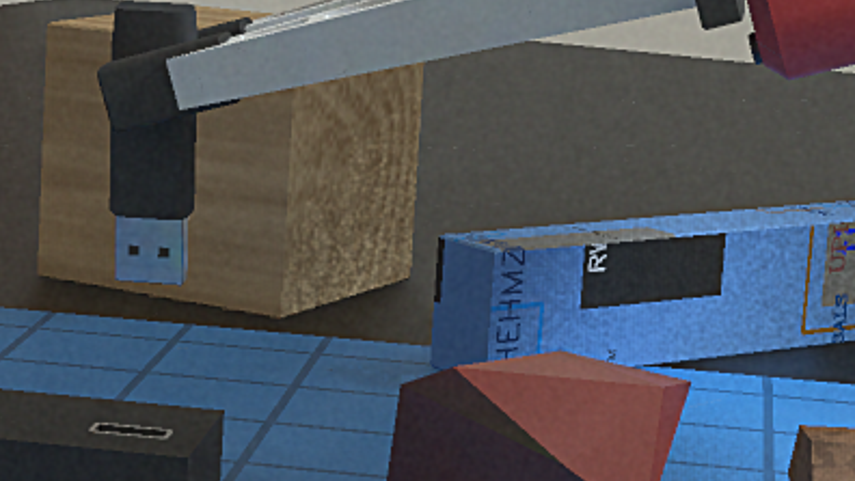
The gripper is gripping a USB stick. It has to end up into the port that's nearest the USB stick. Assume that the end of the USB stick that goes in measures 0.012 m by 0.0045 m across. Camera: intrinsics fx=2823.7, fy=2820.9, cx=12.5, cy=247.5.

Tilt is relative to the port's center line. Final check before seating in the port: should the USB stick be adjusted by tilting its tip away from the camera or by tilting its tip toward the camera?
It should be adjusted by tilting its tip 4.1° toward the camera.
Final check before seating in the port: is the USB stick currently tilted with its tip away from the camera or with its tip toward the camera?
It is tilted with its tip 4.1° away from the camera.
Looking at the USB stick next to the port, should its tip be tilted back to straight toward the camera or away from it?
Its tip should be tilted back toward the camera.
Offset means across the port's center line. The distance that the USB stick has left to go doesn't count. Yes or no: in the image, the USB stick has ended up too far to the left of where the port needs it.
No
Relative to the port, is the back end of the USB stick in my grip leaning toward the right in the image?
No
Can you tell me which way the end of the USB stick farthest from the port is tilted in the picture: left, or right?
Left
